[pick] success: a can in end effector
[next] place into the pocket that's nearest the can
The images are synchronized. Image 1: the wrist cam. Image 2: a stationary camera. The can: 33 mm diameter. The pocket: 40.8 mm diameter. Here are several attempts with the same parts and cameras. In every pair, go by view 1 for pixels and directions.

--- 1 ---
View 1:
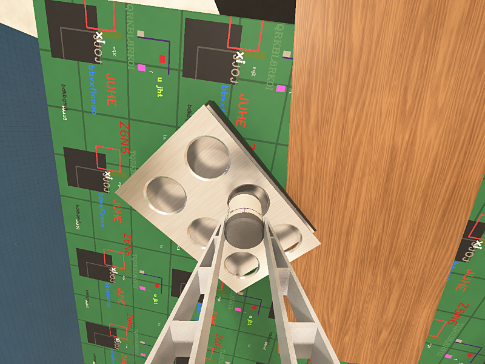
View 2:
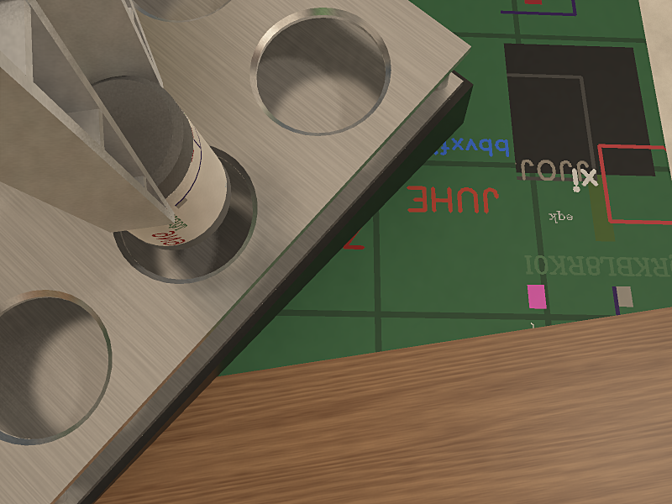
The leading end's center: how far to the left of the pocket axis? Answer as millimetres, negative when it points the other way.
+4.0
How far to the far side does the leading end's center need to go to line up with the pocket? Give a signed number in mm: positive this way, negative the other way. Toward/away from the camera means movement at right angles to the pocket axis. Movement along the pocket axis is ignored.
-0.8
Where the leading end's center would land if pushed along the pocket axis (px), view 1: (244,204)

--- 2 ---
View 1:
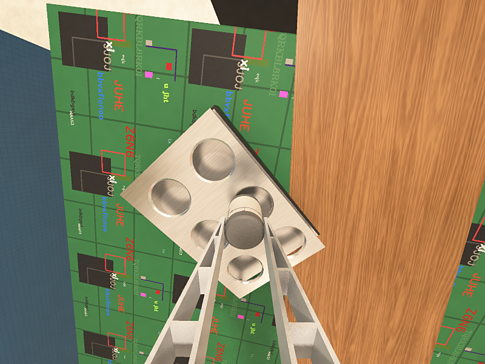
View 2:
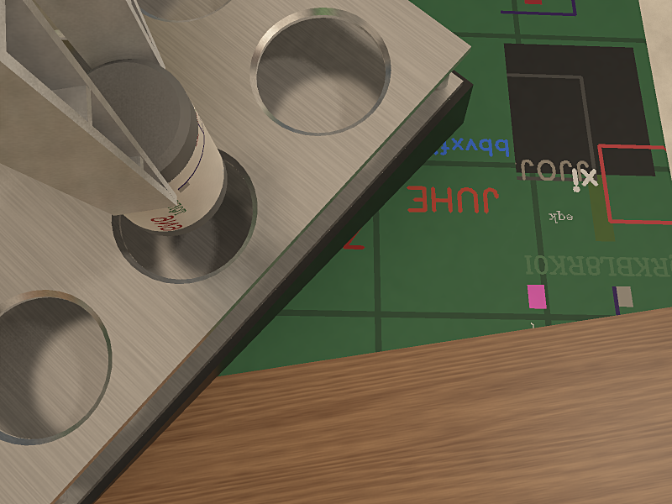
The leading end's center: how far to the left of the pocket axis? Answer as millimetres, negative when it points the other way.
+8.5
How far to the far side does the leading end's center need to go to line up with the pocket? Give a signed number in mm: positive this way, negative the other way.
-1.6
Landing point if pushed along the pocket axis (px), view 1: (244,207)

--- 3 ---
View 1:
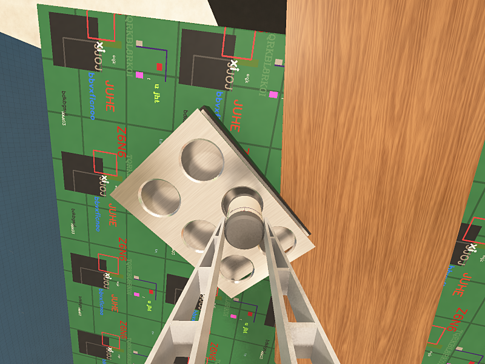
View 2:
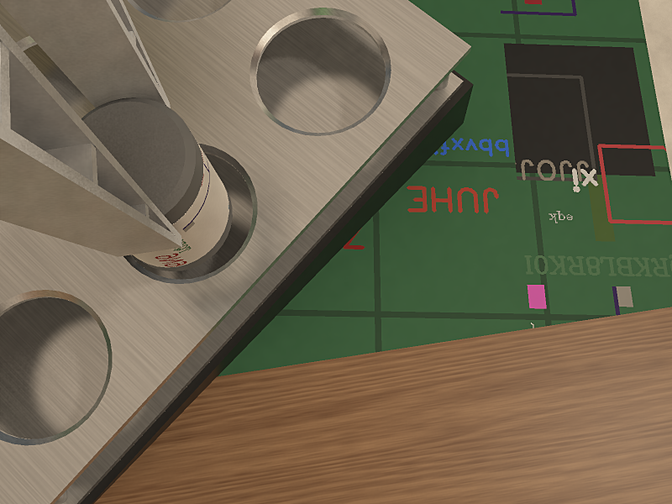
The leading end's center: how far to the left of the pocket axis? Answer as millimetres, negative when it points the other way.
-2.5
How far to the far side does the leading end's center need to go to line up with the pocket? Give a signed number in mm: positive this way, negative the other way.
-1.4
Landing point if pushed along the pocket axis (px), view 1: (244,207)

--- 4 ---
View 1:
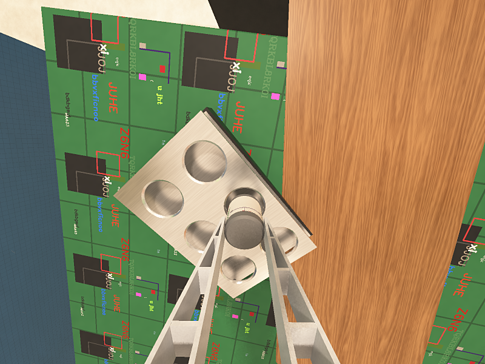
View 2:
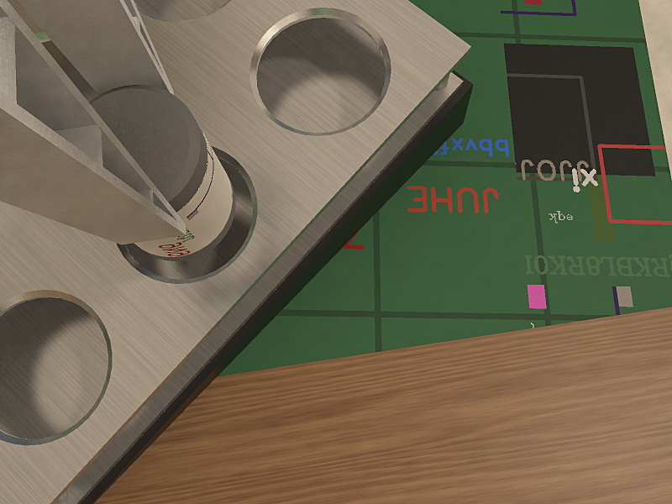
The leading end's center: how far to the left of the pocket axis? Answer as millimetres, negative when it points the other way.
0.0
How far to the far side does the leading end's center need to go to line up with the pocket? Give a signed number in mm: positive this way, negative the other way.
0.0
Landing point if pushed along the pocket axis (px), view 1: (244,206)

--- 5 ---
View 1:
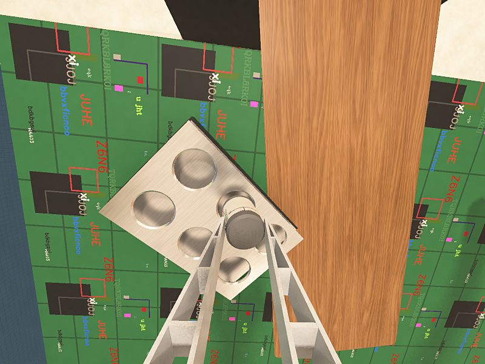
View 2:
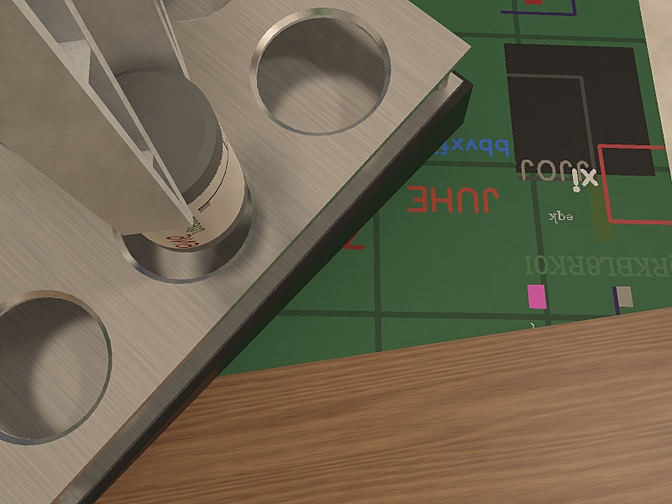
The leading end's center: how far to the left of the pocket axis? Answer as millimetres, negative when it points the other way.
-1.4
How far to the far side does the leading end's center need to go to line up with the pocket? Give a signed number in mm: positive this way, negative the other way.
+4.8
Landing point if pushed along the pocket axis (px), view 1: (236,204)

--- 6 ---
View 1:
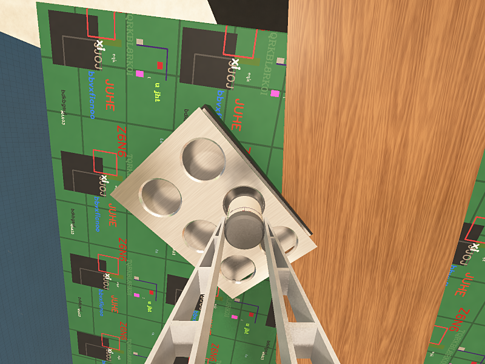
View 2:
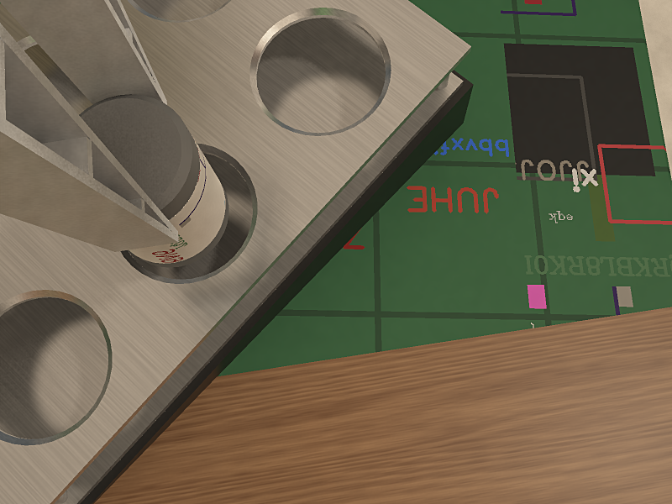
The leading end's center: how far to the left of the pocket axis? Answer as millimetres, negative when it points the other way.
-0.8
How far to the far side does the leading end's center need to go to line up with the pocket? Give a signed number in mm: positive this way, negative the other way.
-2.7
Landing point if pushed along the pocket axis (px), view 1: (244,207)
